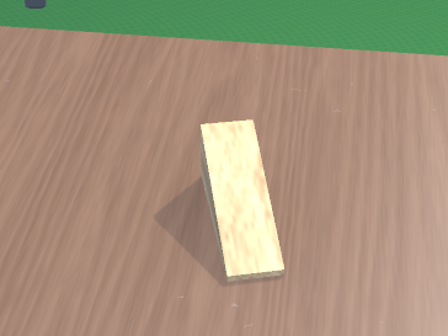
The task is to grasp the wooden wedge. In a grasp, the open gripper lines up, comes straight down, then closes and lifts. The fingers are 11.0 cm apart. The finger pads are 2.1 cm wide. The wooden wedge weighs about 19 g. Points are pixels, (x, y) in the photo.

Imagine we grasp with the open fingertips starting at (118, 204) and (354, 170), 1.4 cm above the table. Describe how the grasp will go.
It's held firmly, and lifts cleanly.
